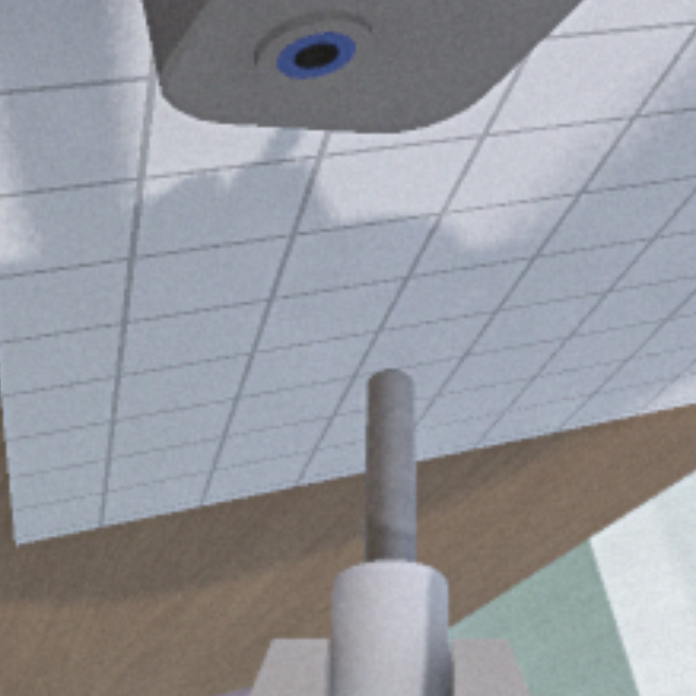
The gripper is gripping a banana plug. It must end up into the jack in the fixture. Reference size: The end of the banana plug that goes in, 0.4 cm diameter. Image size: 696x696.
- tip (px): x=390, y=377
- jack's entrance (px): x=316, y=55
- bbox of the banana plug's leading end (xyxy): [374, 368, 407, 386]
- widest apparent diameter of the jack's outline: 47 px
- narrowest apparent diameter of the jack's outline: 24 px
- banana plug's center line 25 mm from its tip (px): x=390, y=679
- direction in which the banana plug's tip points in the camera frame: [-0.01, -0.75, 0.66]
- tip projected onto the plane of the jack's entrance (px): x=307, y=71
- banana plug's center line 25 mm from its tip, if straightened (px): x=474, y=686
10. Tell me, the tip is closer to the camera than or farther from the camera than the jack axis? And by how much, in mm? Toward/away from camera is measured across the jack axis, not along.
farther, 2.4 mm
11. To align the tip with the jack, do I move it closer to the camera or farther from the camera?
closer
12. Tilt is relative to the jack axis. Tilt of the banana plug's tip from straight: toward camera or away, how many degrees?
Away, 16°
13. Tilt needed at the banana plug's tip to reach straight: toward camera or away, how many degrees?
Toward, 16°
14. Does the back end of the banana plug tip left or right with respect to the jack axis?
left
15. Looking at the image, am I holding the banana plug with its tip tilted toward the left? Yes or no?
No
